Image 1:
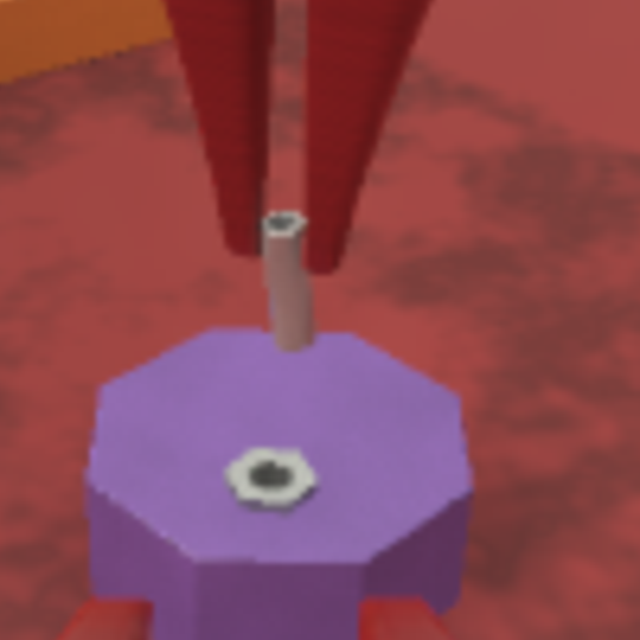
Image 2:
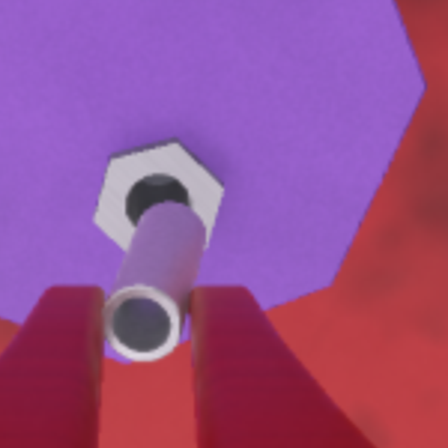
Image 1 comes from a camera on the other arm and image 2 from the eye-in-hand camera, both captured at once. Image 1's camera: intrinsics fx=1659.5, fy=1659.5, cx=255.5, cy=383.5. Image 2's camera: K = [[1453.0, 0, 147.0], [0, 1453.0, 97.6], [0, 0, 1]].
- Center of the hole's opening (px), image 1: (271, 475)
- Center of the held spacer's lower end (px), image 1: (295, 339)
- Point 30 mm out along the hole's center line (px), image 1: (275, 330)
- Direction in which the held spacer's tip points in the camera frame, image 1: [0.10, 0.84, 0.53]
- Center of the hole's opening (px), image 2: (158, 205)
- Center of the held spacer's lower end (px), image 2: (171, 235)
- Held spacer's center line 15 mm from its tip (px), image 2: (151, 293)
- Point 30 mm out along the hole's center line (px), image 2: (160, 309)
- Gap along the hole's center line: 24.9 mm
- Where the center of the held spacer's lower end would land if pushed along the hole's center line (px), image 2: (168, 158)
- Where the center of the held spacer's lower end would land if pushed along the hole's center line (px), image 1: (290, 457)

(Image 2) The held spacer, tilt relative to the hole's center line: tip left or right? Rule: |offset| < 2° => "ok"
Right

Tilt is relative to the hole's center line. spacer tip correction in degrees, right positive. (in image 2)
-8

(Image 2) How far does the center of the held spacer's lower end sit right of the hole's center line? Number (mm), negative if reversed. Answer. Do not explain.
1.3

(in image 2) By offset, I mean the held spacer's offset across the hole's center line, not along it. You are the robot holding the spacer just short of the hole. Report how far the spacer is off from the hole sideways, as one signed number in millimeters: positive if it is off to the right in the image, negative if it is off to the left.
+1.3 mm

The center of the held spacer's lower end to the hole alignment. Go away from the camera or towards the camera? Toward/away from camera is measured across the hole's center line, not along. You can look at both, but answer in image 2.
Away

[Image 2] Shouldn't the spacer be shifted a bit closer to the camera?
No
